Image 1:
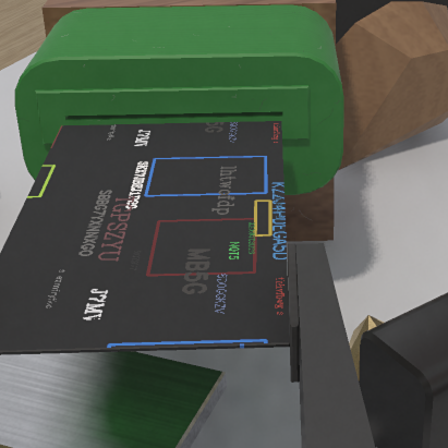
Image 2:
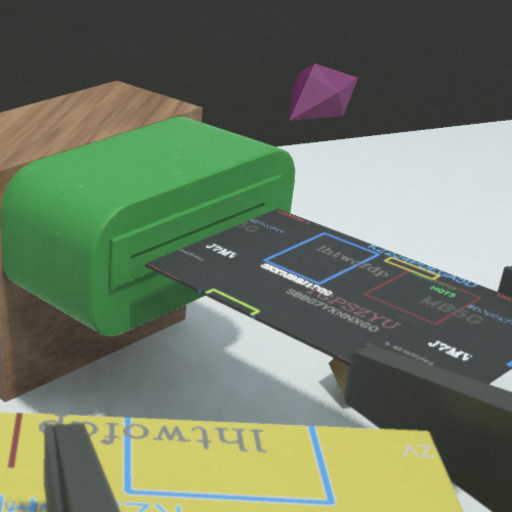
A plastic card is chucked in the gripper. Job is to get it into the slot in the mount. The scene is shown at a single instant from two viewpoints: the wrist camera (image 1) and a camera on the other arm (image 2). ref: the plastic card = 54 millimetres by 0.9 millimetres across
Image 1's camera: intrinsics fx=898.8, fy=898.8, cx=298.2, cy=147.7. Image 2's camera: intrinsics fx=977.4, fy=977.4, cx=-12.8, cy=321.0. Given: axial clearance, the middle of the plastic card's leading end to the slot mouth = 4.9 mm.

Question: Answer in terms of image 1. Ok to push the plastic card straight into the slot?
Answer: Yes. It's lined up and straight, so push it straight in.
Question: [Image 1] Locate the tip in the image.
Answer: [172, 124]
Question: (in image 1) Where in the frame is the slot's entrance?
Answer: [174, 116]
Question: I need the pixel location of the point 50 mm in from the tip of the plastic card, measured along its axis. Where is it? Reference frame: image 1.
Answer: [148, 231]
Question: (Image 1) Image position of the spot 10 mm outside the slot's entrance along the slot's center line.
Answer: [170, 133]
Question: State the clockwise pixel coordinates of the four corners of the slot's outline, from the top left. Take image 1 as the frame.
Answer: [68, 115], [278, 111], [278, 116], [69, 120]
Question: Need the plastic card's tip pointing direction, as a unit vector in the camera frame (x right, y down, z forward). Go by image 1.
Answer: [-0.03, -0.45, 0.89]
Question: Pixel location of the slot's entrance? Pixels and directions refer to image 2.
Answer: [200, 229]
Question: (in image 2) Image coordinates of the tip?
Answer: [214, 235]
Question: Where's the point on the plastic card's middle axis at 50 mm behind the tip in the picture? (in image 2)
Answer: [371, 302]
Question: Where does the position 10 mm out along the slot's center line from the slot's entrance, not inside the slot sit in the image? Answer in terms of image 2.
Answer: [228, 241]
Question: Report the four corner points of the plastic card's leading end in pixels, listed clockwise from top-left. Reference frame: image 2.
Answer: [148, 261], [273, 209], [273, 212], [148, 264]
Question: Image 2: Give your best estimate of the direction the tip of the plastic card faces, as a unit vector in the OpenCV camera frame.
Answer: [-0.60, -0.39, 0.70]
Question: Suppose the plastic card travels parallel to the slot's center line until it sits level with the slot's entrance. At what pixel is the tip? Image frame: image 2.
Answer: [200, 230]
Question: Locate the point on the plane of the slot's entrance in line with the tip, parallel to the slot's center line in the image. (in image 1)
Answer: [174, 116]
